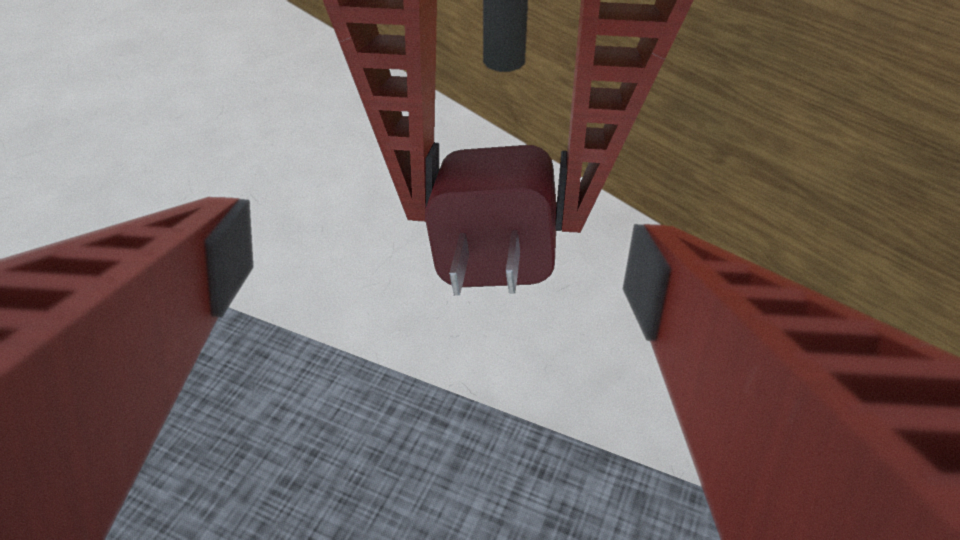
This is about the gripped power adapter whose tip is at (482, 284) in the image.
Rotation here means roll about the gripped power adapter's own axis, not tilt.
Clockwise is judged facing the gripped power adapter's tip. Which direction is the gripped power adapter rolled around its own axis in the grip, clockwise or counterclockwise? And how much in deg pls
Counterclockwise, 8°
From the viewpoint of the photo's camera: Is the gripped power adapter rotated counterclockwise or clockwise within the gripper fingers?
Counterclockwise
